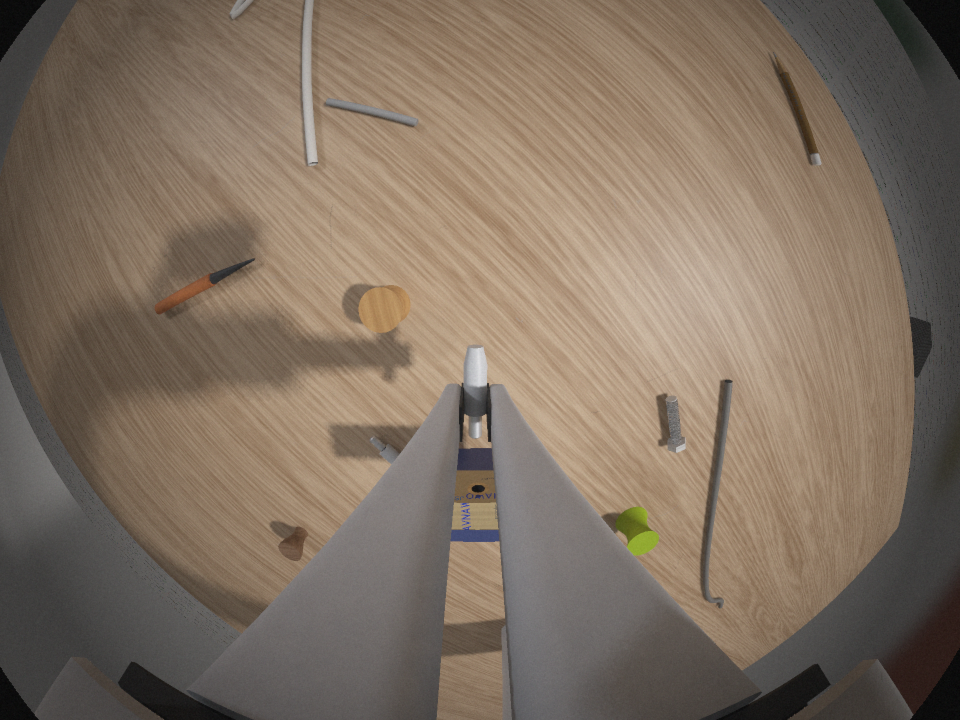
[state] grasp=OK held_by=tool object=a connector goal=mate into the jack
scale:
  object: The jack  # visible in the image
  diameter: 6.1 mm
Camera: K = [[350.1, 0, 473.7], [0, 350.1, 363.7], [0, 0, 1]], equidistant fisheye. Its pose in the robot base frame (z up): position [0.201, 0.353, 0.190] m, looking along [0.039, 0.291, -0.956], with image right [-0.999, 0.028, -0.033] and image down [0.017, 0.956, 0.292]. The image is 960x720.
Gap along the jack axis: 27.7 mm
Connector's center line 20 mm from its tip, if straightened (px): (473, 390)
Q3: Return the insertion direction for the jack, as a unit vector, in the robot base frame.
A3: [0.00, 1.00, 0.00]
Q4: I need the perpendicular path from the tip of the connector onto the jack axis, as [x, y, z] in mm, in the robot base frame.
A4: [-0.6, 0.0, -1.1]
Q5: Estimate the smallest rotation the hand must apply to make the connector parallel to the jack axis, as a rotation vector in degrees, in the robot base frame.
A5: [0, 0, 2]
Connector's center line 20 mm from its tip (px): (475, 390)
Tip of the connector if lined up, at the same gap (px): (476, 435)
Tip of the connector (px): (475, 436)
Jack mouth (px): (478, 488)
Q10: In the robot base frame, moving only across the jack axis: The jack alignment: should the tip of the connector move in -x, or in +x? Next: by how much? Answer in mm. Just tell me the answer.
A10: 0.6 mm -x
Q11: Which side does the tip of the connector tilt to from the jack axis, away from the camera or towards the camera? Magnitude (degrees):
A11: 0°
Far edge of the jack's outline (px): (478, 484)
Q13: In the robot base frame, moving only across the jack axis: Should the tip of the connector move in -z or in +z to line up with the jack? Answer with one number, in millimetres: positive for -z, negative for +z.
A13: 1.1
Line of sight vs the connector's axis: 61°
